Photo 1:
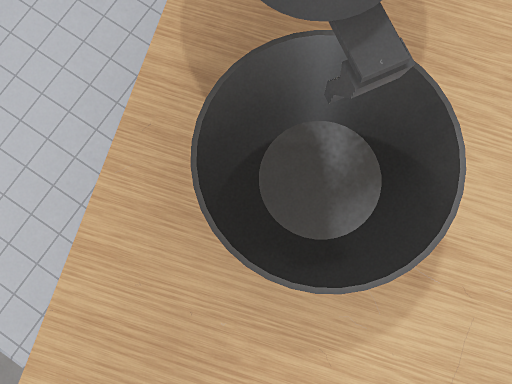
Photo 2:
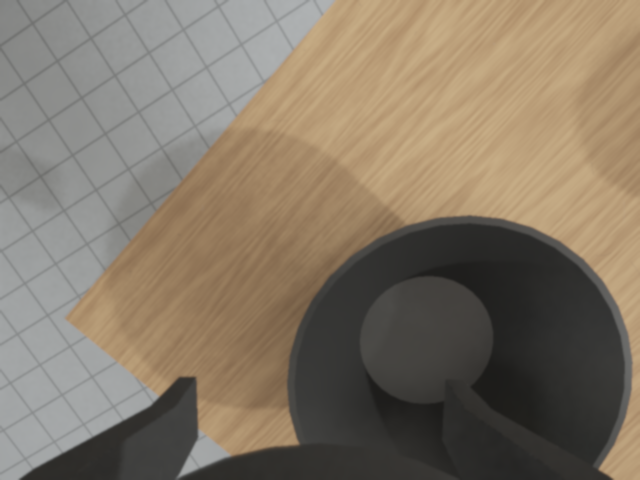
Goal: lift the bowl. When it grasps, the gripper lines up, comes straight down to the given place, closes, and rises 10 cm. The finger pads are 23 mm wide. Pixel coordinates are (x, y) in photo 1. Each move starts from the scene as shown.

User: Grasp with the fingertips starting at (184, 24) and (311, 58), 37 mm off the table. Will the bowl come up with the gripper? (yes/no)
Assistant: no

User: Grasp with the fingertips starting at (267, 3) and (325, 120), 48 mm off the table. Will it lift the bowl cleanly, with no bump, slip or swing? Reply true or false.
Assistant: false
